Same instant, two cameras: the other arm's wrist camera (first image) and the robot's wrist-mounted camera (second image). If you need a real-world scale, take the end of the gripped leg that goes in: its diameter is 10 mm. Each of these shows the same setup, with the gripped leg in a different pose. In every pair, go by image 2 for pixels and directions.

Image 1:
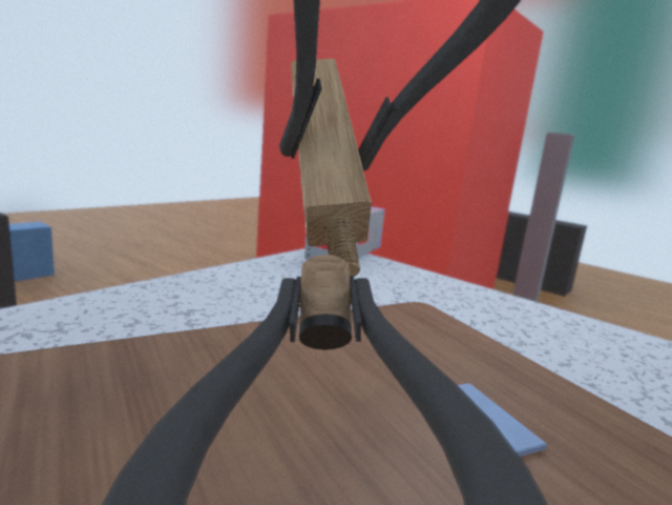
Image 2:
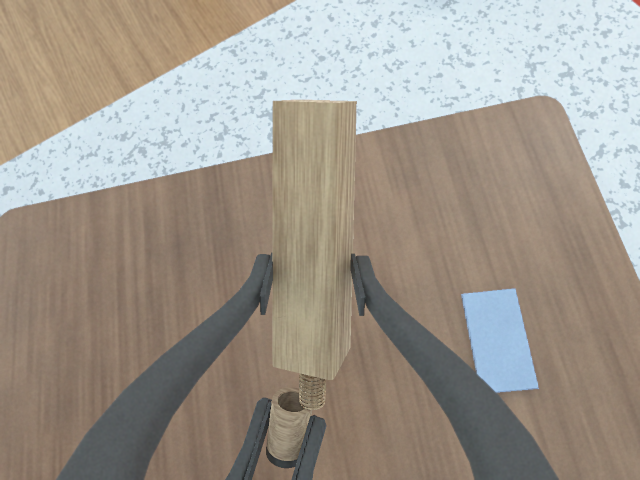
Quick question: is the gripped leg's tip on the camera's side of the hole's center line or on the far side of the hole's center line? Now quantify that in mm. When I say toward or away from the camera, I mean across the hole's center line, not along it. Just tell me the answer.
Far side, 0.5 mm
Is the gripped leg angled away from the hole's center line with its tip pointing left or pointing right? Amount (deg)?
Right, 6.8 degrees
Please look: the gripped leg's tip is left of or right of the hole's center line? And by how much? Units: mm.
Right, 7.2 mm
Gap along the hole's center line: 0.7 mm

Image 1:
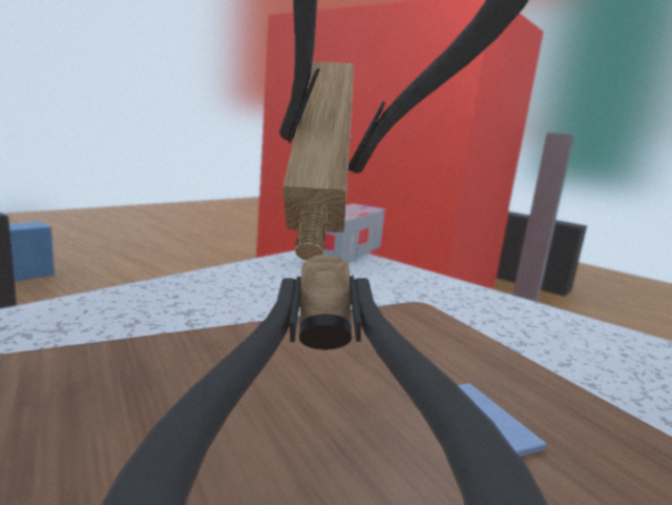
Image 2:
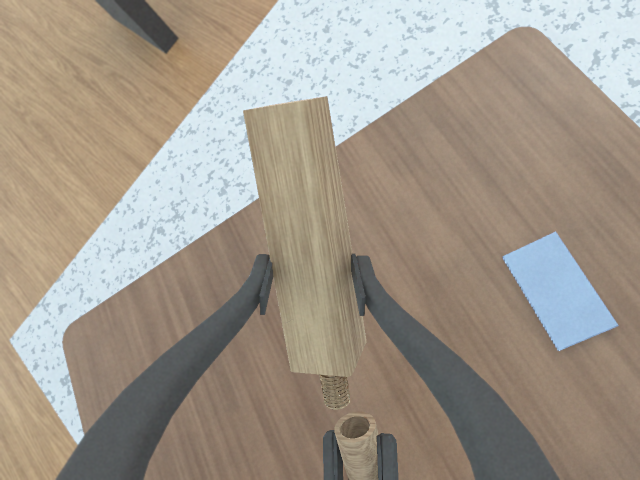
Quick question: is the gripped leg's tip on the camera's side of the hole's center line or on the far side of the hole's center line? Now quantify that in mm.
Far side, 4.9 mm
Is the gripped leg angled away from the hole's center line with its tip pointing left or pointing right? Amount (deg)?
Left, 4.9 degrees
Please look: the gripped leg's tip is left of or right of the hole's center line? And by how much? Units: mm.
Left, 3.7 mm
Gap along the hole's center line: 8.9 mm

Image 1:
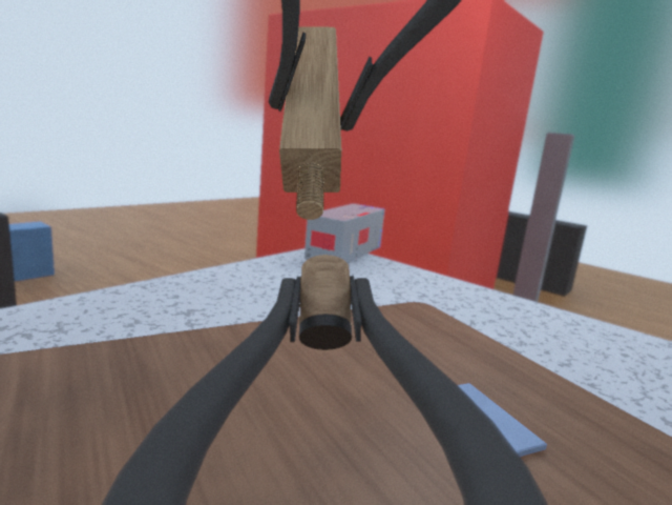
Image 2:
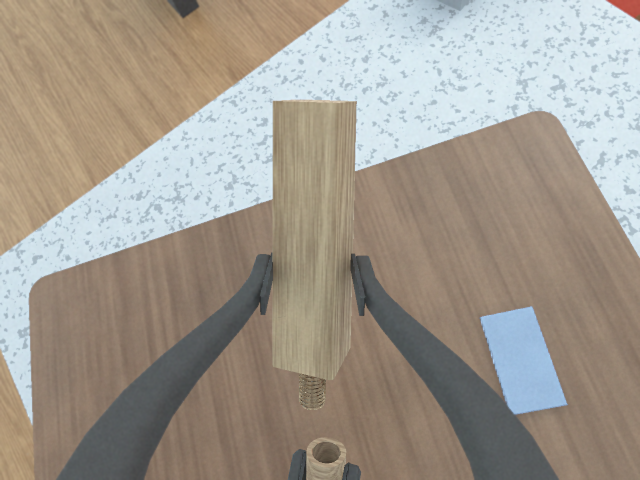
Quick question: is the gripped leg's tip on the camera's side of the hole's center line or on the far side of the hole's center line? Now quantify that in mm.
Camera's side, 0.3 mm
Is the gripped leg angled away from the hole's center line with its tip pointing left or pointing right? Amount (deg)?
0.0 degrees
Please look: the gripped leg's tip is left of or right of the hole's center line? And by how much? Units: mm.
Left, 5.8 mm
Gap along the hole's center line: 23.4 mm

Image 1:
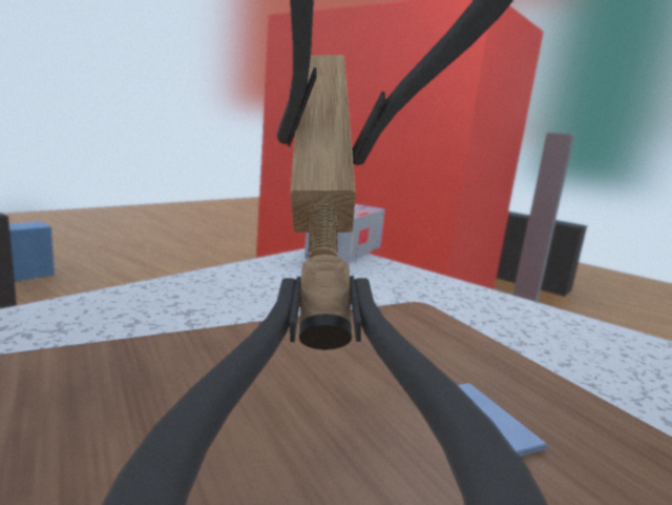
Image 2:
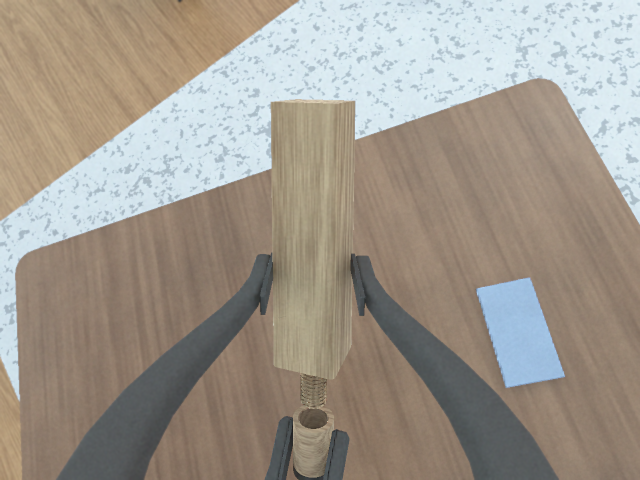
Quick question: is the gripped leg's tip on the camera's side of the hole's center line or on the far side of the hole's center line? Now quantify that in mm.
Far side, 1.9 mm
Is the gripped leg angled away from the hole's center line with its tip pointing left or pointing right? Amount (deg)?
Right, 0.5 degrees
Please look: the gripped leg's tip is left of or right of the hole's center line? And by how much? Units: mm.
0.0 mm
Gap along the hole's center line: 6.3 mm
